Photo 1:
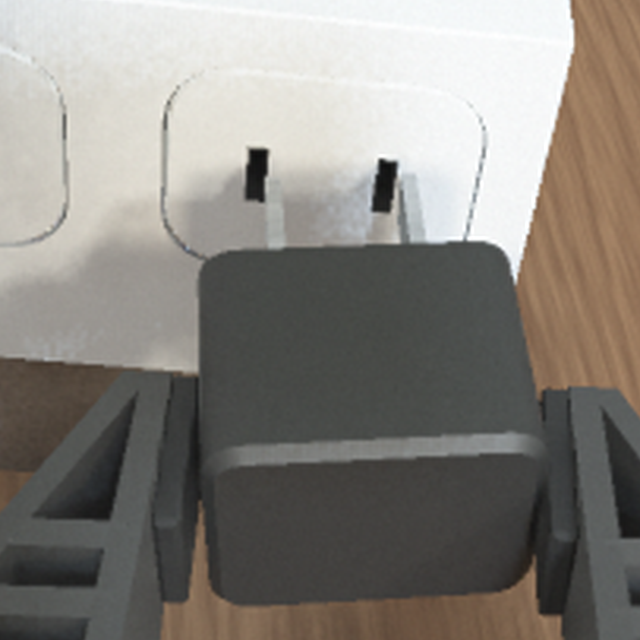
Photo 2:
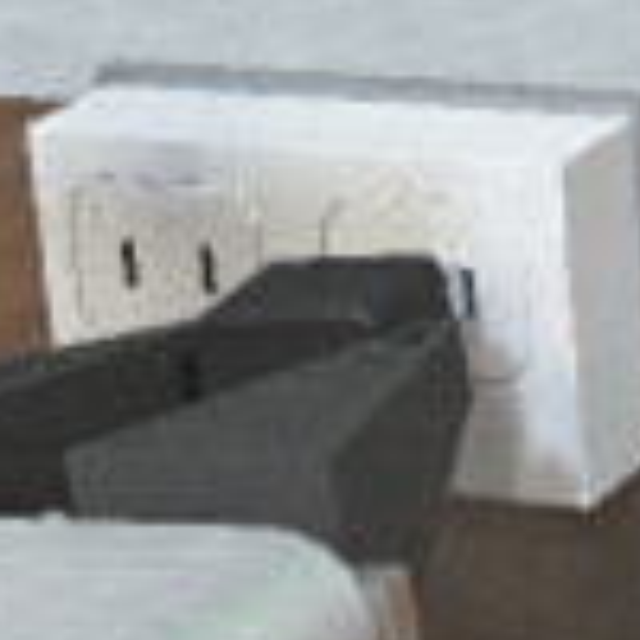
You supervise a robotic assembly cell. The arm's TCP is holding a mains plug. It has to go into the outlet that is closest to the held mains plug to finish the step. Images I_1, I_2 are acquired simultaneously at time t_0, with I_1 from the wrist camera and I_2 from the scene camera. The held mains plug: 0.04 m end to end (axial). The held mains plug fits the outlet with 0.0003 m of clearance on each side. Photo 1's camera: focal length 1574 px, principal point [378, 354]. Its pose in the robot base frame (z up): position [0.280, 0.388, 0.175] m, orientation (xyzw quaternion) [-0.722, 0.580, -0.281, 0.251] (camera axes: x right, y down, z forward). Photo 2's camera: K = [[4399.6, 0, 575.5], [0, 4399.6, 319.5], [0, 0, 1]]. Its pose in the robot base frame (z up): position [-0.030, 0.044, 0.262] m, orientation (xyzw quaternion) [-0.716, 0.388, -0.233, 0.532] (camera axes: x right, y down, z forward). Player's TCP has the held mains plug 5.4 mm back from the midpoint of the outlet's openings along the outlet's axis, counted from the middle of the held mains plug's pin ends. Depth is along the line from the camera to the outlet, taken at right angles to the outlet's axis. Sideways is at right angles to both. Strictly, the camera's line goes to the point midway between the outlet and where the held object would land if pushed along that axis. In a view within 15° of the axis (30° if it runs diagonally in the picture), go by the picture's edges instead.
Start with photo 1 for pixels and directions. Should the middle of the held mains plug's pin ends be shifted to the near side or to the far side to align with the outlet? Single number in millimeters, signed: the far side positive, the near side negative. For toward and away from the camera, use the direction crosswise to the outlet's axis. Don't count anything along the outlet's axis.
2.5
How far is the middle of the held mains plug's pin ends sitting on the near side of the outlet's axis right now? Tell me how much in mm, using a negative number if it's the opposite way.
2.5
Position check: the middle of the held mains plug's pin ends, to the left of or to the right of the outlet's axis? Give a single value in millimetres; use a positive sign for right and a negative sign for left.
1.9
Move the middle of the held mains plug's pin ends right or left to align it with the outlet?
left
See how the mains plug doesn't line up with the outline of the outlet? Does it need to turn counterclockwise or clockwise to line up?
clockwise
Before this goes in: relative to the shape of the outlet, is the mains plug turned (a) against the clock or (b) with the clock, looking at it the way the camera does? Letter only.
a
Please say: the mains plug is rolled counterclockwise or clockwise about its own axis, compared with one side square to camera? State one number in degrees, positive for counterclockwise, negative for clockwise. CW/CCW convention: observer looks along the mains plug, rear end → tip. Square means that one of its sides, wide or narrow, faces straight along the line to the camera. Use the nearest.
-5
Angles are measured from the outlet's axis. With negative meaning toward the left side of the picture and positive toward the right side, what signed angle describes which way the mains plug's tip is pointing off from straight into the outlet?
-5°
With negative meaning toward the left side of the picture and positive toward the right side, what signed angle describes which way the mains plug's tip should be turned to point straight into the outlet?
+5°
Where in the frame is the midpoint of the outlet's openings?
[320, 180]
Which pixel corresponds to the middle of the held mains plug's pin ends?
[340, 197]
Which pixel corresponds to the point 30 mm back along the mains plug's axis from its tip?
[365, 439]
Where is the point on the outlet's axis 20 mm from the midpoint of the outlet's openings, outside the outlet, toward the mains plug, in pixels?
[314, 324]
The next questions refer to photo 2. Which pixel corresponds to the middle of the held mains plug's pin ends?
[416, 285]
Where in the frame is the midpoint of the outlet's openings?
[425, 290]
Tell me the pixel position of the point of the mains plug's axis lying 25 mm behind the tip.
[338, 349]
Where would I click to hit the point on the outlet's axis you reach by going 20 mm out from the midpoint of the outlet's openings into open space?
[352, 339]
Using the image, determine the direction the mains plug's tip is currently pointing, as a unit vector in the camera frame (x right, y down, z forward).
[0.37, -0.33, 0.87]
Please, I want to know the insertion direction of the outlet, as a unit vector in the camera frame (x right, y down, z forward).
[0.45, -0.33, 0.83]
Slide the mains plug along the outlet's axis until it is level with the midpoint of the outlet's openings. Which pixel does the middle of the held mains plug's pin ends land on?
[435, 272]
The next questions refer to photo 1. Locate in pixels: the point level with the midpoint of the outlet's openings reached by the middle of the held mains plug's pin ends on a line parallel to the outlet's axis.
[341, 161]
